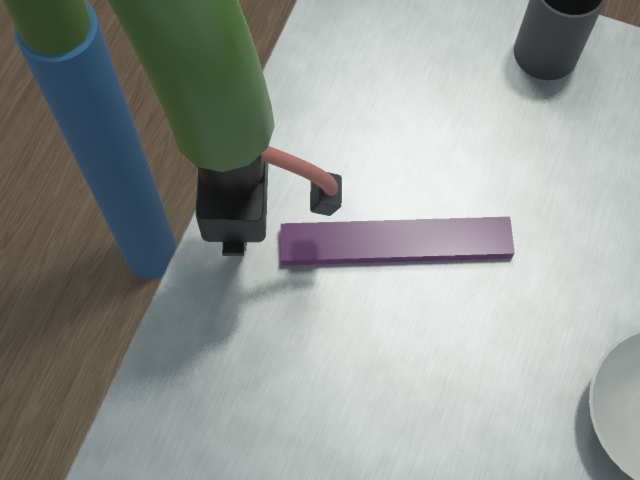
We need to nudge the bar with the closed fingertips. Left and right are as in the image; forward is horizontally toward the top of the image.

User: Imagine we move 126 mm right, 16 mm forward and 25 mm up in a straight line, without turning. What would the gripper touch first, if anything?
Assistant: The bar
